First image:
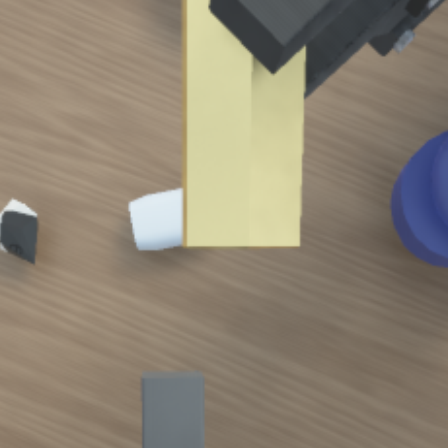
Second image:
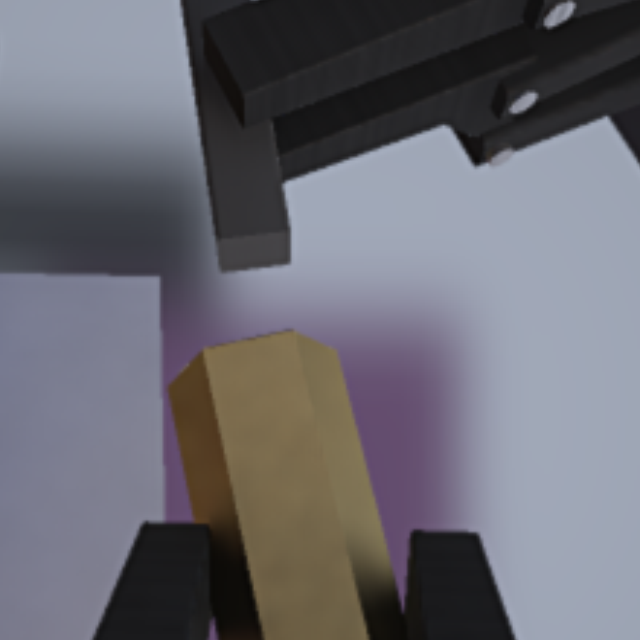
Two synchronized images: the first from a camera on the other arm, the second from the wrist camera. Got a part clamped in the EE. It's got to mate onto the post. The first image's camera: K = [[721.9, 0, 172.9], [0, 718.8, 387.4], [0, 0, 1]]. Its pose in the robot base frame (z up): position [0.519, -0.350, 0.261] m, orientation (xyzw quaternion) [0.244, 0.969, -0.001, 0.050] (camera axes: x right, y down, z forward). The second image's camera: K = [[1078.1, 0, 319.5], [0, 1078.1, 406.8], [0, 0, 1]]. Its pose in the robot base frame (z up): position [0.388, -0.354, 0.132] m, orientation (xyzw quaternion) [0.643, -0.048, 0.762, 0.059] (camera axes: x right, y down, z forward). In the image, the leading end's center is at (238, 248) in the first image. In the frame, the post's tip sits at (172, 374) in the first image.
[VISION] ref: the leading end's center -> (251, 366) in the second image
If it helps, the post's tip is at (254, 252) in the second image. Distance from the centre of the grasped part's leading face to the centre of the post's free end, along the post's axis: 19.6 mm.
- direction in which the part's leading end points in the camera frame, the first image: [0.00, 0.98, 0.20]
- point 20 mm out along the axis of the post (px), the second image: (277, 396)
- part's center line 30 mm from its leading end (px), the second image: (310, 624)
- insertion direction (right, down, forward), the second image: [-0.16, -0.94, 0.31]
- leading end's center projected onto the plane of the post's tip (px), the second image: (228, 214)
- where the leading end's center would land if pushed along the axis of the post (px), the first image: (237, 371)
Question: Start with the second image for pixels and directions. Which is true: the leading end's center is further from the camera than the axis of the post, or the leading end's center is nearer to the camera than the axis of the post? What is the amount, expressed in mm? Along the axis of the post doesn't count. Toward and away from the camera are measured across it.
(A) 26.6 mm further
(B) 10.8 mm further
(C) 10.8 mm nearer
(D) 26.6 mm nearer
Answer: C
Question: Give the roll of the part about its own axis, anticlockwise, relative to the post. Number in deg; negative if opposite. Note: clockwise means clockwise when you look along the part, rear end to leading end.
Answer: 2
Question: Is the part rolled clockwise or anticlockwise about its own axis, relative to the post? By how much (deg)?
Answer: anticlockwise, 2°
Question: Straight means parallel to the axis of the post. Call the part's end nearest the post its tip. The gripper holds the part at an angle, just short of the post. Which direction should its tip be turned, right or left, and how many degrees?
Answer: Right, 4 degrees
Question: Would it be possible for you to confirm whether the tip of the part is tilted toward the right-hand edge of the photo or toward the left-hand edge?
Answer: It is tilted toward the left-hand edge.
